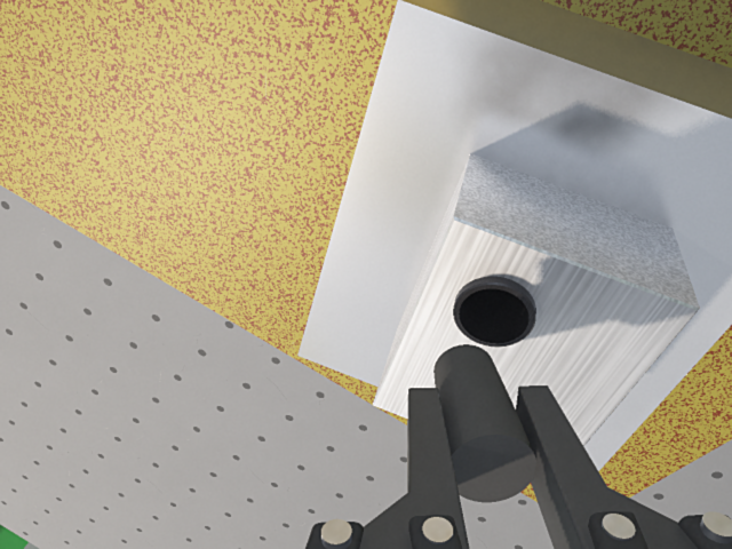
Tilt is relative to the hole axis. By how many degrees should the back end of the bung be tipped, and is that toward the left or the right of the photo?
15°, toward the left.

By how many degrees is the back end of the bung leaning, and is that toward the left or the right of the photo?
15°, toward the right.

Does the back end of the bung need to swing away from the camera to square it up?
Yes

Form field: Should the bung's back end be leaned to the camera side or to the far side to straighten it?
The back end should be leaned 9° to the far side.

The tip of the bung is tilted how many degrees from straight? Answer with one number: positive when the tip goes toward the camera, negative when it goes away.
-9°

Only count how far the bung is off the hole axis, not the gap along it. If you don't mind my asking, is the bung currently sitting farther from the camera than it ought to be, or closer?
farther

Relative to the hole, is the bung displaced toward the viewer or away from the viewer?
Away from the viewer

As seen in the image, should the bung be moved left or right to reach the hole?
Right

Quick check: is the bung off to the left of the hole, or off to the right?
It's off to the left.
